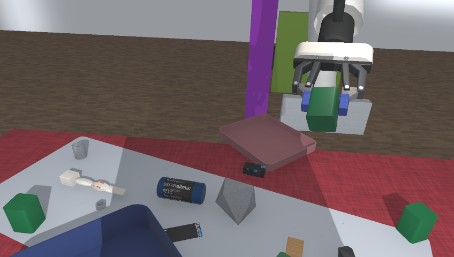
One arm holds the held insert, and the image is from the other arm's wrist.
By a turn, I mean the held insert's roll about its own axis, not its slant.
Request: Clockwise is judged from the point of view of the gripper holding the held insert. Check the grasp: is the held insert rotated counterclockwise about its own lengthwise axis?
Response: No

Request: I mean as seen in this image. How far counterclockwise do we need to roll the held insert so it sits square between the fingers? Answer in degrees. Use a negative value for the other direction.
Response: -10

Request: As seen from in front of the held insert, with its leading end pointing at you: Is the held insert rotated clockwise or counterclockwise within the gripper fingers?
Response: Counterclockwise
